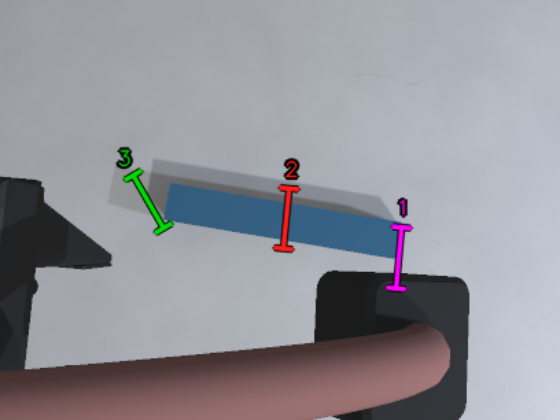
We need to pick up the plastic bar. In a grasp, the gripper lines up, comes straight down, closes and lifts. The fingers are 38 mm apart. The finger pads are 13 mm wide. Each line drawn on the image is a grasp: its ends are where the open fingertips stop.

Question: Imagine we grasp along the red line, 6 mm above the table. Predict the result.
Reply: It's held firmly, and lifts cleanly.
